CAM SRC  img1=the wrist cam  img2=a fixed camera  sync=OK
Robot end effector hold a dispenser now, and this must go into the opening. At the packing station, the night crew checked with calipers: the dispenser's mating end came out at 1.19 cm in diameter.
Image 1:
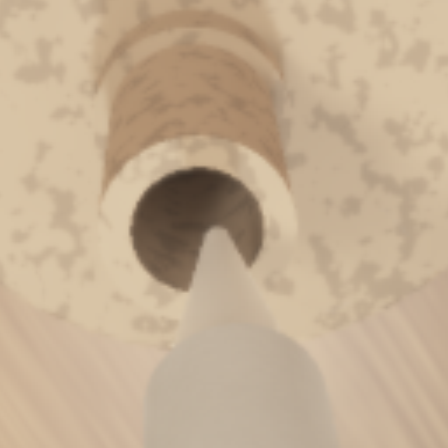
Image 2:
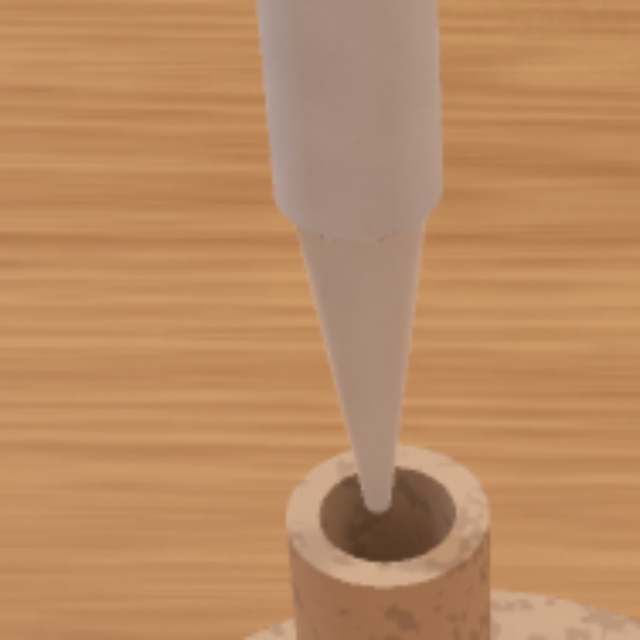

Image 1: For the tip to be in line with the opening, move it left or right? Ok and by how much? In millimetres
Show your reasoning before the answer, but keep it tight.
Tip at (217, 238), opening at (197, 230)
Gap along the axis ≈ 3.0 mm
Pushed straight in, it lands at (216, 228)
Its miss has a component of 18.5 px right
Scale that way ≈ 10.12 px/mm
Offset = 18.5 / 10.12 = 1.8 mm
Final answer: 1.8 mm left
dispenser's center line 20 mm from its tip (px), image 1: (226, 320)
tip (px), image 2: (377, 503)
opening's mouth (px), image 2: (387, 513)
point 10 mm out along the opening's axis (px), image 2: (383, 436)
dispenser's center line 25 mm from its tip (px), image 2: (365, 299)
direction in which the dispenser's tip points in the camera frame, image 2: [0.04, 0.62, 0.78]
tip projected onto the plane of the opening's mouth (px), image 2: (378, 525)
